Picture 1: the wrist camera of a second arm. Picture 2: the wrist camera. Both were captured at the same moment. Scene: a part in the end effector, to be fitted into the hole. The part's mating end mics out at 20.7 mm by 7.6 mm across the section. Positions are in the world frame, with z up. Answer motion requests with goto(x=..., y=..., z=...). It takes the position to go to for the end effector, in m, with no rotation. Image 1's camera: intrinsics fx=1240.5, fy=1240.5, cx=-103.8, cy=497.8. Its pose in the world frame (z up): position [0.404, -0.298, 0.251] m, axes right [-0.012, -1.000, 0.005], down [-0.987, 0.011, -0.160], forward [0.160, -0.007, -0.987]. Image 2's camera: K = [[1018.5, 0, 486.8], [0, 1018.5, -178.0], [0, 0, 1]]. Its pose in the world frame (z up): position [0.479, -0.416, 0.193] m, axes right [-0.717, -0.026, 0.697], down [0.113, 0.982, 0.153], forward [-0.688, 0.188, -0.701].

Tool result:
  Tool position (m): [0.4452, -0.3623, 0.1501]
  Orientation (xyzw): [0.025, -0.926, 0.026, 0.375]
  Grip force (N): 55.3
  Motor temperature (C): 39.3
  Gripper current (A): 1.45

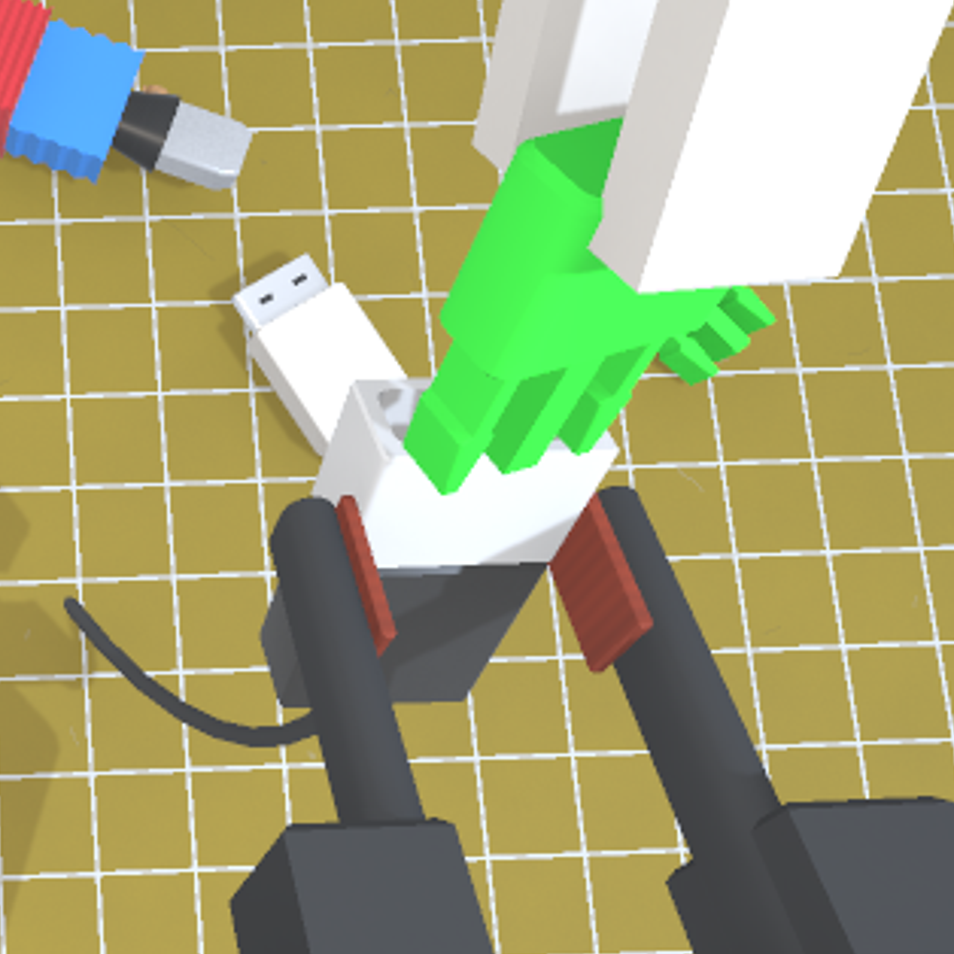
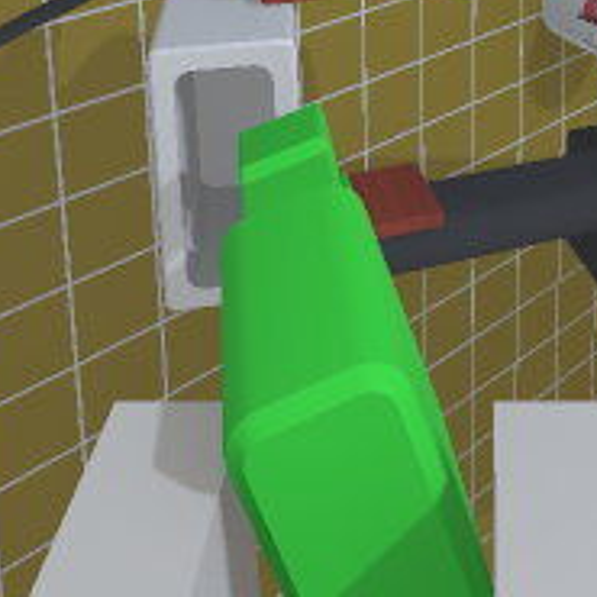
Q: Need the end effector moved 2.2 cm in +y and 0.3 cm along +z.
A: goto(x=0.4452, y=-0.3403, z=0.1531)
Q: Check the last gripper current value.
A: 1.45 A
